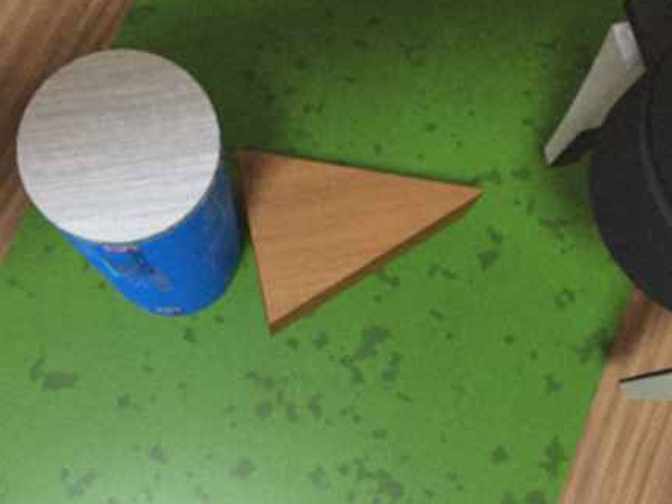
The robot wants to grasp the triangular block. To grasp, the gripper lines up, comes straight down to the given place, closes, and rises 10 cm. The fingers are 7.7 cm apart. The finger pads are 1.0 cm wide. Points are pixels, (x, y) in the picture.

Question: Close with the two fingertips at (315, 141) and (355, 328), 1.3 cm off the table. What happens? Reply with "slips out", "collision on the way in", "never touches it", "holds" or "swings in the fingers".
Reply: holds
